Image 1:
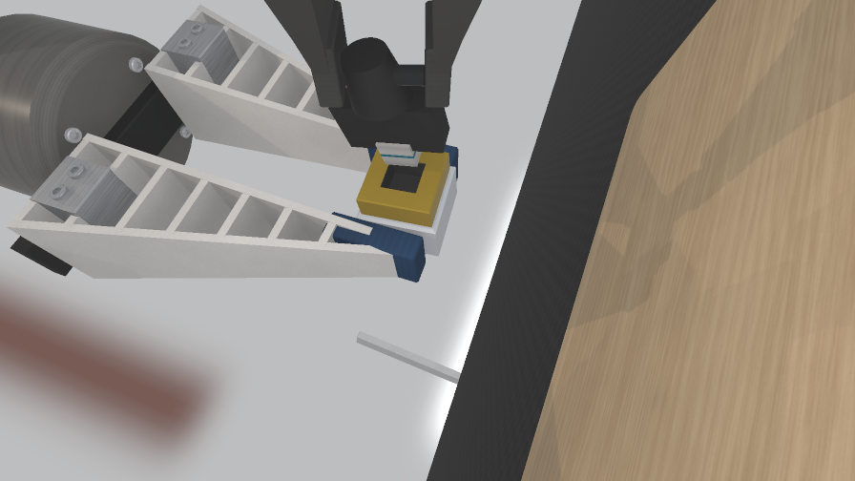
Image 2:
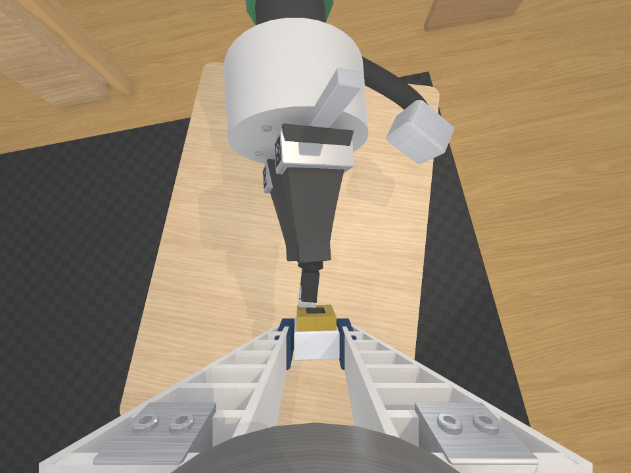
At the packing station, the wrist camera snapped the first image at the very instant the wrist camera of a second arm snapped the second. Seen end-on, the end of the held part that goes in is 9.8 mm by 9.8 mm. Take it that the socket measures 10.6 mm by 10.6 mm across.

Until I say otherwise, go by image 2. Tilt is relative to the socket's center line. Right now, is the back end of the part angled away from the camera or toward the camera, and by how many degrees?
Toward the camera, 6 degrees
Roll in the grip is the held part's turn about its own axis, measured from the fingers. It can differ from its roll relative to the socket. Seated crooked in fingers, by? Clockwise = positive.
+14°
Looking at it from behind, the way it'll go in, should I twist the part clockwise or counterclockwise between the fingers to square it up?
counterclockwise
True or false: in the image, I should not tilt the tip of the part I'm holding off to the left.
True
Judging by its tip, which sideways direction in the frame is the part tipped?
Left
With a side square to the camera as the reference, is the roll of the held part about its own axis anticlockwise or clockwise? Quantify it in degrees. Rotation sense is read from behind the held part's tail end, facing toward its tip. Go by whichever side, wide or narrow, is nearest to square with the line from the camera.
Hard to tell from this view: probably between 5° clockwise and 24° anticlockwise. A closer look or another angle would help.
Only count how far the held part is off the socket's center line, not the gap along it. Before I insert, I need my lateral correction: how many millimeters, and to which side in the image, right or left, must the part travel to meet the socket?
5.3 mm, right
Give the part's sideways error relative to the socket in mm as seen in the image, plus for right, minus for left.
-5.3 mm
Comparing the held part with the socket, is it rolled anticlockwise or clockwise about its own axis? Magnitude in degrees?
anticlockwise, 1°
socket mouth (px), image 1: (403, 175)
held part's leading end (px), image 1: (405, 152)
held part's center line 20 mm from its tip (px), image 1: (385, 105)
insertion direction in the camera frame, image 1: [0.09, 0.48, 0.87]
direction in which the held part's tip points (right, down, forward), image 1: [0.22, 0.42, 0.88]
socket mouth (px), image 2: (315, 310)
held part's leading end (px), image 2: (306, 303)
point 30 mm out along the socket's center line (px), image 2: (315, 260)
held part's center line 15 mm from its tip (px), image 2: (309, 279)
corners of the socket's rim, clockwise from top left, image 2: (306, 307), (323, 307), (325, 313), (306, 313)
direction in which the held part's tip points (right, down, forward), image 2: [-0.10, 0.98, 0.14]
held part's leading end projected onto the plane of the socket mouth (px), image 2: (306, 310)
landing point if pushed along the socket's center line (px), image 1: (407, 161)
